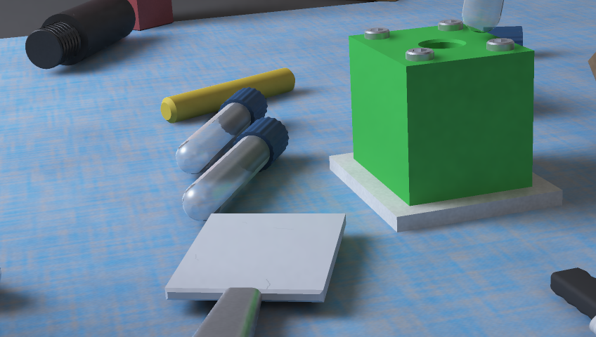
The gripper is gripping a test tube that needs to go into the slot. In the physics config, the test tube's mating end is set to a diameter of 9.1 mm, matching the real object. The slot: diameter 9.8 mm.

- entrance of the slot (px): [442, 43]
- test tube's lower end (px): [478, 32]
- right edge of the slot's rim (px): [463, 43]
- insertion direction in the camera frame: [0.06, 0.95, 0.32]
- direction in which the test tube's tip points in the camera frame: [-0.12, 0.91, 0.39]
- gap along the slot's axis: 1 mm
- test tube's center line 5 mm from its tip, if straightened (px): [478, 11]
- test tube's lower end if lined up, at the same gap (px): [441, 37]
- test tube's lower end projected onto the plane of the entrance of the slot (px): [478, 38]

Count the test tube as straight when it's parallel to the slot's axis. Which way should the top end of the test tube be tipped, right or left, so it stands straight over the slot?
It should be tipped left.

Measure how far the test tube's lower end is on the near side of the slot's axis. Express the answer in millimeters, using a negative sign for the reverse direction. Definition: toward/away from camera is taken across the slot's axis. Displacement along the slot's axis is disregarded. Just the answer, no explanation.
-5

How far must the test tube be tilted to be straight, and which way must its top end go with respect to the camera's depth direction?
3.3 degrees, top end away from the camera

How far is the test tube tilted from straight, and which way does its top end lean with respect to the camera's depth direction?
3.3 degrees, top end toward the camera

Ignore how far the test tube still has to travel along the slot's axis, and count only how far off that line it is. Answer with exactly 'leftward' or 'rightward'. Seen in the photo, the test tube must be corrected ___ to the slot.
leftward
